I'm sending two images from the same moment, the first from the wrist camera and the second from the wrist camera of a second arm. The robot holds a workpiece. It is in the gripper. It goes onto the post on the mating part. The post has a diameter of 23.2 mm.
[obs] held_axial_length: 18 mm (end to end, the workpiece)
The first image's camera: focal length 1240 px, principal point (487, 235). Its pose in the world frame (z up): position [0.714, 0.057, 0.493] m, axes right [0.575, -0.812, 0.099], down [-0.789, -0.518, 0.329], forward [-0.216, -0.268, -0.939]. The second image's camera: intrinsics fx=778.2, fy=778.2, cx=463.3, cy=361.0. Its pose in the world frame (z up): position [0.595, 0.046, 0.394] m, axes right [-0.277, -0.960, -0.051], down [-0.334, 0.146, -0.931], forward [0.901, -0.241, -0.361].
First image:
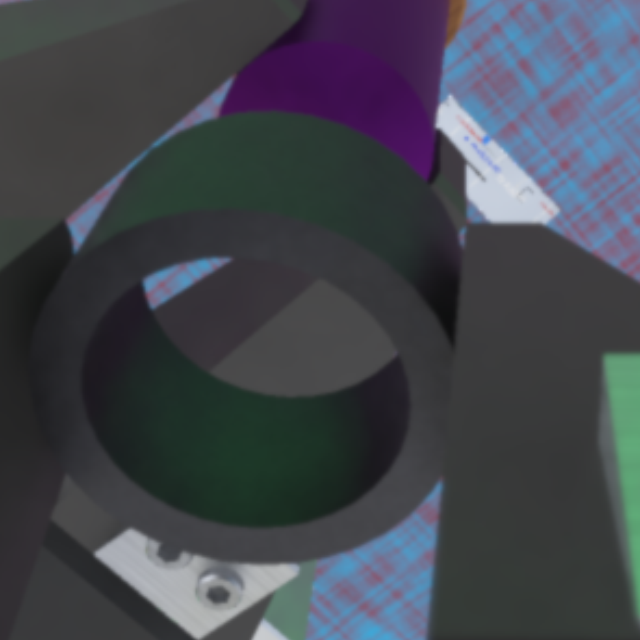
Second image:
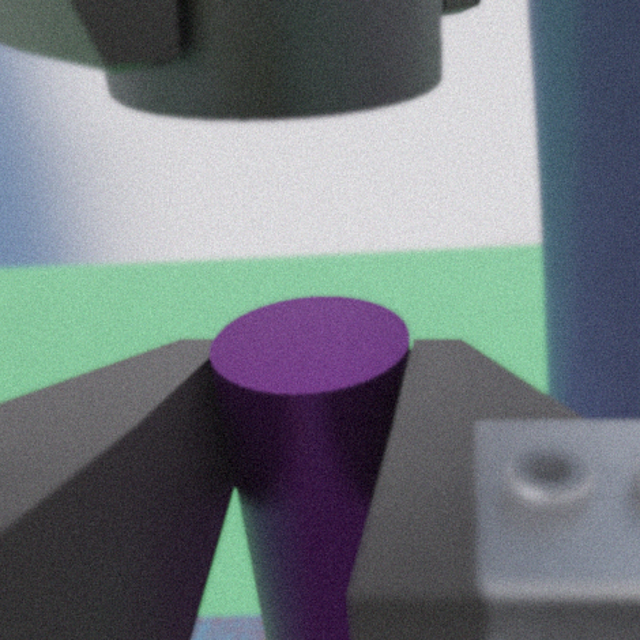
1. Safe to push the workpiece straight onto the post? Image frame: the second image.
Yes. It's lined up and straight, so push it straight on.
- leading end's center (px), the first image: (283, 281)
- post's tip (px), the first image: (325, 145)
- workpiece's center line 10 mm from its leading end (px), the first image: (263, 344)
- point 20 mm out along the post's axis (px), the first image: (298, 232)
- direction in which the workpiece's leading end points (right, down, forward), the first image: [0.01, -0.47, 0.88]
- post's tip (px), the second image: (311, 339)
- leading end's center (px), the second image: (281, 82)
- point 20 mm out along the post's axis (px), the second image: (292, 172)
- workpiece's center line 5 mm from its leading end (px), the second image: (275, 27)
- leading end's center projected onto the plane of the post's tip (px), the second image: (311, 339)
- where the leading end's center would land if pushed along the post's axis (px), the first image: (325, 145)
